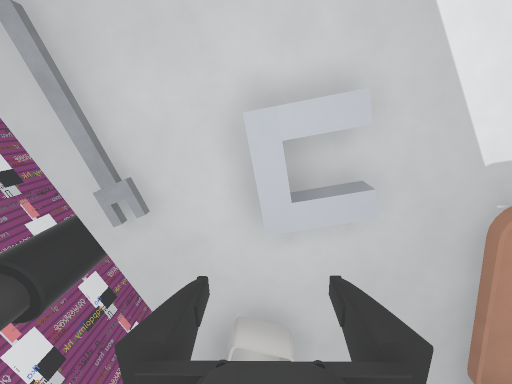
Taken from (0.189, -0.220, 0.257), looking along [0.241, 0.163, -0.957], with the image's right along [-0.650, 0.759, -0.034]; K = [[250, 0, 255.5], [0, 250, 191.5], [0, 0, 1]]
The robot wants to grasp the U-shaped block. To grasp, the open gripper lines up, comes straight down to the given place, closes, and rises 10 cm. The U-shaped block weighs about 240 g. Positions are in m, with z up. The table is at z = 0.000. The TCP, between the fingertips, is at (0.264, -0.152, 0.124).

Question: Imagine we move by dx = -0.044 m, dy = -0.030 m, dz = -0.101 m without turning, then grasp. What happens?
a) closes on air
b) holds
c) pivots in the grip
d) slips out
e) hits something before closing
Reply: b

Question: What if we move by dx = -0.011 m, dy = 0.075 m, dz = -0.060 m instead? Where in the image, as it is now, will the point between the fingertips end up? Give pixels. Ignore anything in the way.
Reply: (338, 282)

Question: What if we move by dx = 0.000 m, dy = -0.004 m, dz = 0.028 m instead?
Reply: (263, 315)
